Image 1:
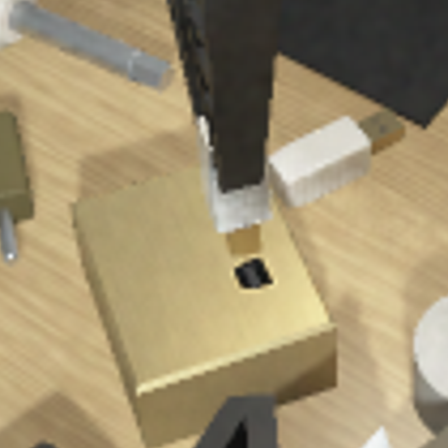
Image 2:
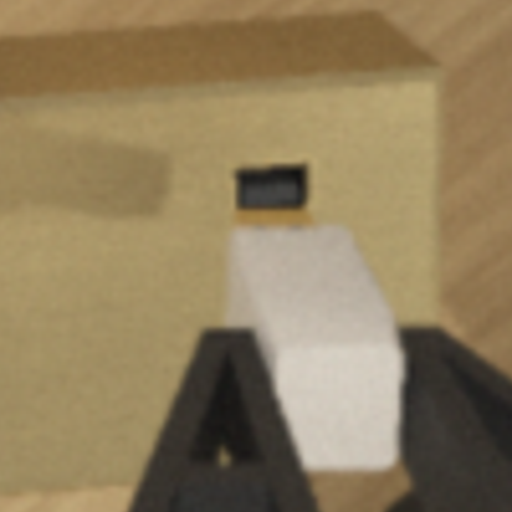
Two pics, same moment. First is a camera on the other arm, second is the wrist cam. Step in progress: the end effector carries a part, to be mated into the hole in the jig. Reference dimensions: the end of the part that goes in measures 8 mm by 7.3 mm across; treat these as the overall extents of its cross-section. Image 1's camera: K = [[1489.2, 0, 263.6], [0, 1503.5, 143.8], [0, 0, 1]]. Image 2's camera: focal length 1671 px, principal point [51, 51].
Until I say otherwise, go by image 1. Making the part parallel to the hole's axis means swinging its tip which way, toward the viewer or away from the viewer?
away
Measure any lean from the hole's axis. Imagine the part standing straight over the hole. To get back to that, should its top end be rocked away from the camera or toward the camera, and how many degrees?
Toward the camera, 4.0 degrees.
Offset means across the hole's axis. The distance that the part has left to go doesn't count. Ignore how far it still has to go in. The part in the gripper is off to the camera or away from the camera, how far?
Away from the camera, 2.1 mm.
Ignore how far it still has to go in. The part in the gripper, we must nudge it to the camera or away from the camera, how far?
To the camera, 2.1 mm.
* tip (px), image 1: [242, 243]
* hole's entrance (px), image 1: [252, 274]
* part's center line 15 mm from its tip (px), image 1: [237, 200]
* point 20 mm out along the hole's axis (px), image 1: [248, 222]
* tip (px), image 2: [268, 240]
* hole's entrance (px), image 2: [271, 197]
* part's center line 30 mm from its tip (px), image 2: [320, 367]
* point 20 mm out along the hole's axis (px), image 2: [316, 266]
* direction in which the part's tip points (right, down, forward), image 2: [-0.03, -0.27, 0.96]
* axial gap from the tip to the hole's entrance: 9.4 mm
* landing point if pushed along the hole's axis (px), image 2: [249, 209]
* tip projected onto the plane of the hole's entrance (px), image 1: [244, 268]
